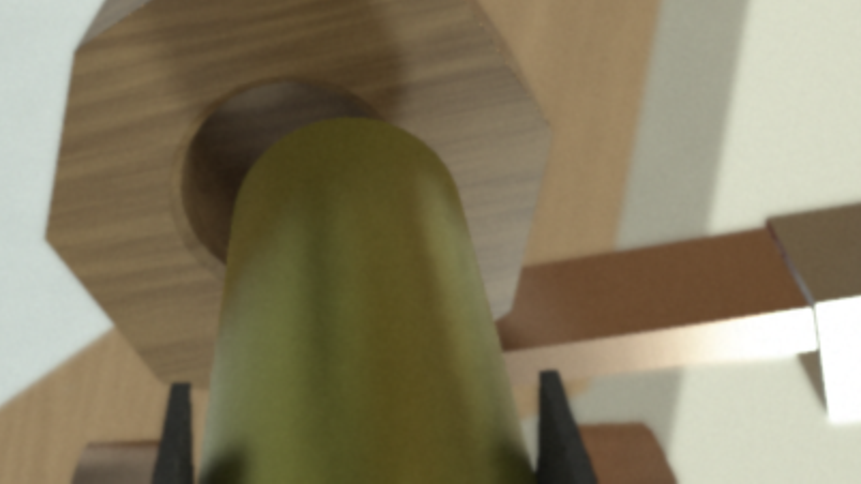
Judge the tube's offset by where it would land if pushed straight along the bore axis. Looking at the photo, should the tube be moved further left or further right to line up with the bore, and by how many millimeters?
Further left, 6.7 mm

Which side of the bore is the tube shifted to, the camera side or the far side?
The camera side, 2.2 mm.
